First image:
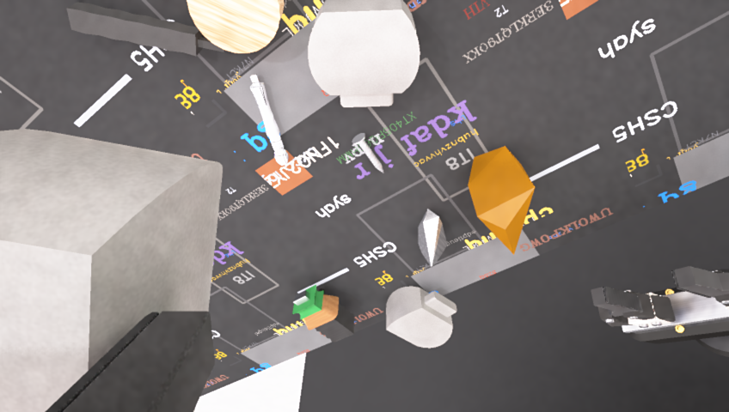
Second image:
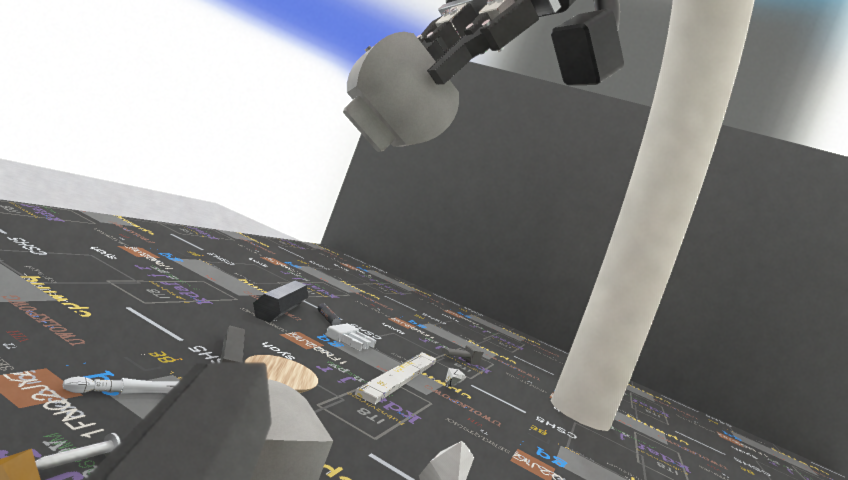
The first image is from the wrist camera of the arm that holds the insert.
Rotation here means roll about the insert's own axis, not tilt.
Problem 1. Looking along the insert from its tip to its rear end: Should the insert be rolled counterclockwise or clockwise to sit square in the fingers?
clockwise
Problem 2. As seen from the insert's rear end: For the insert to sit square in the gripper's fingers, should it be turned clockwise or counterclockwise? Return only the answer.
counterclockwise
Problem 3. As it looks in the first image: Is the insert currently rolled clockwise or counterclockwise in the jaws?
clockwise
